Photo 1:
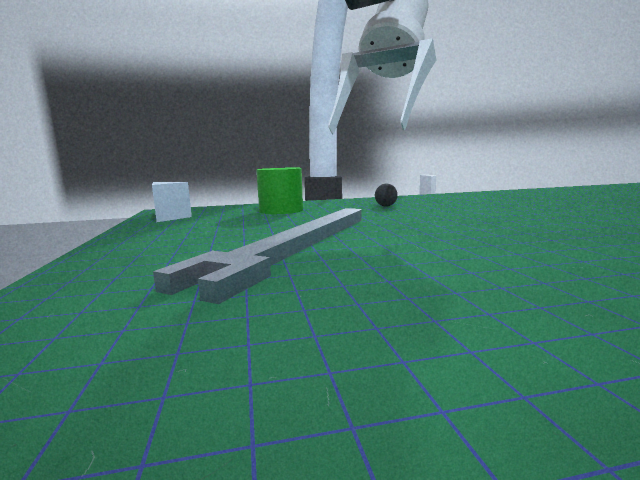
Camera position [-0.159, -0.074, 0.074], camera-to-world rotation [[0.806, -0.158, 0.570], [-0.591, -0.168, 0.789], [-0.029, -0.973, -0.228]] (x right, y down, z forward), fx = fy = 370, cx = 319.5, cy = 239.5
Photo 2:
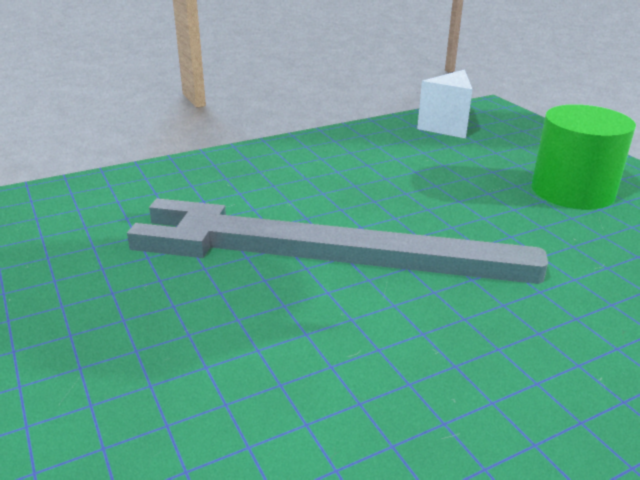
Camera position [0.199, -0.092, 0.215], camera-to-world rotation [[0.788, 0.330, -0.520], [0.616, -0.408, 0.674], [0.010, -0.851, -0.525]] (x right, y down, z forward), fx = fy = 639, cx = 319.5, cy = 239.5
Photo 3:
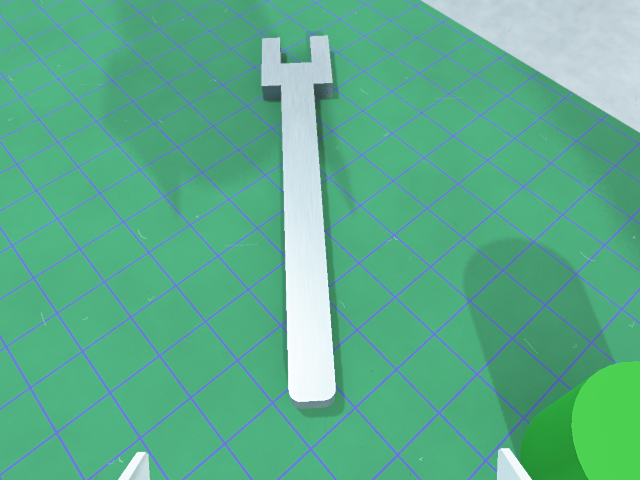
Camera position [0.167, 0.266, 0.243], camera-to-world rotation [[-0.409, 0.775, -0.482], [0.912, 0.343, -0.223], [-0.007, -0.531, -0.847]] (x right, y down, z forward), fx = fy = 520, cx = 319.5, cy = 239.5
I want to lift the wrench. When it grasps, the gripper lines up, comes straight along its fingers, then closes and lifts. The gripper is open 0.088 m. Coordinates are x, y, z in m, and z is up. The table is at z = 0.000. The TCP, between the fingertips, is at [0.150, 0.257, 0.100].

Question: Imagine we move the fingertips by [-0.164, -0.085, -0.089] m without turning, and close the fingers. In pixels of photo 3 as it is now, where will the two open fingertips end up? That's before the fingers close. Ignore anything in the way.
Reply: [229, 155] and [379, 154]

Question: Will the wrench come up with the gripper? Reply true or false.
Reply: true
